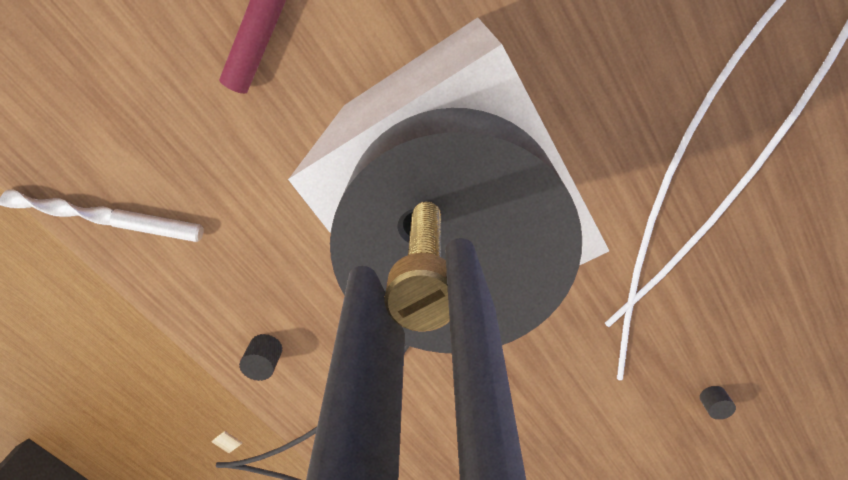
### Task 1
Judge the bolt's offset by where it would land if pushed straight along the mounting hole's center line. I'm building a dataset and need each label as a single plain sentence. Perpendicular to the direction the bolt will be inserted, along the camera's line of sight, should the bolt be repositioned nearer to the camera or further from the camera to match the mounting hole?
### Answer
It should be repositioned further from the camera.

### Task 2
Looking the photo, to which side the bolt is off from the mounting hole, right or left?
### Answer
Right
